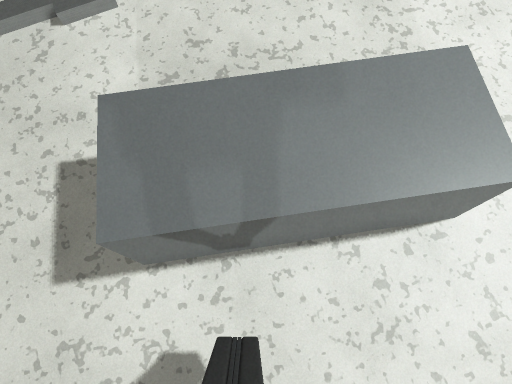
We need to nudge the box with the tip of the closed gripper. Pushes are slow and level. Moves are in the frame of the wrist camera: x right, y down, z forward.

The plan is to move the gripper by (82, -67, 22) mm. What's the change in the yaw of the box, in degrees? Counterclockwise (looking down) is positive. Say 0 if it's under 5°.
11

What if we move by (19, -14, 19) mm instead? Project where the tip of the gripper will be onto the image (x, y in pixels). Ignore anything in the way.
(283, 299)

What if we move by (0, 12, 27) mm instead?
(240, 349)

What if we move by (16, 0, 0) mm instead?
(280, 352)

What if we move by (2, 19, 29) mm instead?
(244, 363)
